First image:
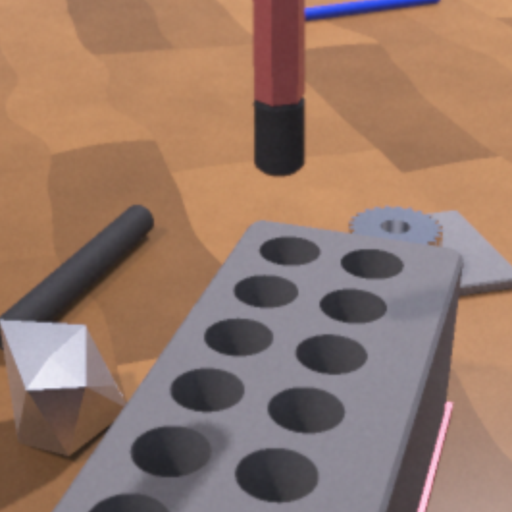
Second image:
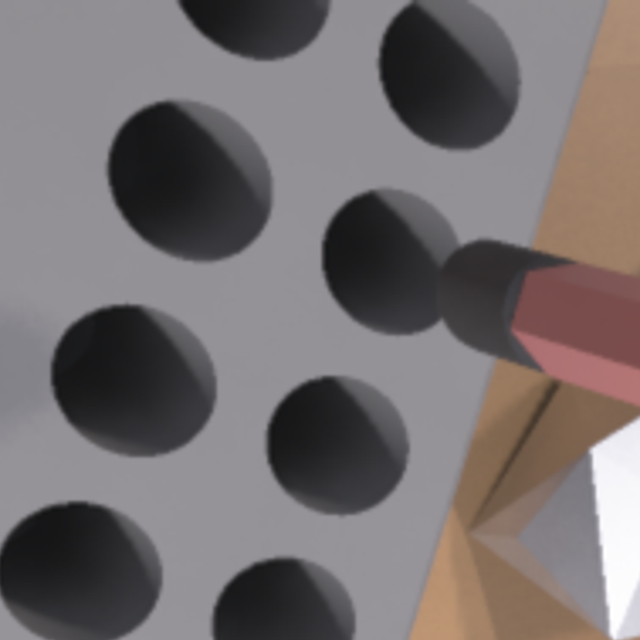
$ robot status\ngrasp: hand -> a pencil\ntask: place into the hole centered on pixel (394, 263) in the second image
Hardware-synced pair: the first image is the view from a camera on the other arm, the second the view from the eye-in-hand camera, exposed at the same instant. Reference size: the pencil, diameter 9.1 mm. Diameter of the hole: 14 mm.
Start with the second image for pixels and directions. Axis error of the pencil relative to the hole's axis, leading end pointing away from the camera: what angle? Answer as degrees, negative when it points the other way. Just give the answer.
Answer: -1
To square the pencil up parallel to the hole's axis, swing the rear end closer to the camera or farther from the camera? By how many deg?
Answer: Closer, 1°
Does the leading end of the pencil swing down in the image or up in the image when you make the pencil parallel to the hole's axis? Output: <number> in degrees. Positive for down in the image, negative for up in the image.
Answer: -2
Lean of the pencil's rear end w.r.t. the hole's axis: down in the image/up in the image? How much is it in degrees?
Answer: Up, 2°
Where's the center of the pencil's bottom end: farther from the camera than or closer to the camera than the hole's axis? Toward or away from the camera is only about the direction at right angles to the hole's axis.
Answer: Closer
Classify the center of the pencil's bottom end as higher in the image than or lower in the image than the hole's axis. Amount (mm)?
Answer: Higher, 0.1 mm
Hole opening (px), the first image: [238, 336]
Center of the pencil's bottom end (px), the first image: [279, 168]
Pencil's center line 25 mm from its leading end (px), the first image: [279, 34]
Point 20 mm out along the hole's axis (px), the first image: [239, 248]
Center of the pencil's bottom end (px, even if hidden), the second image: [484, 295]
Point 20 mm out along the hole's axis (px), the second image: [479, 294]
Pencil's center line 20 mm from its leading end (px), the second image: [602, 330]
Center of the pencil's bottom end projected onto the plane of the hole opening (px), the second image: [317, 234]
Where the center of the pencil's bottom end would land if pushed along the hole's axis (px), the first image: [274, 342]
